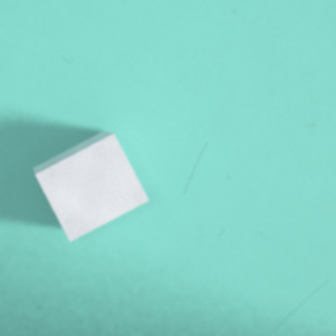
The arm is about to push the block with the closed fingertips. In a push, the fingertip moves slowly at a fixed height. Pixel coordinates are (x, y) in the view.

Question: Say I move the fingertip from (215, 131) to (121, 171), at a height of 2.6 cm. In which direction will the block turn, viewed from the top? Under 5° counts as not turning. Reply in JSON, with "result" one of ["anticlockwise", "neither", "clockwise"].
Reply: {"result": "neither"}
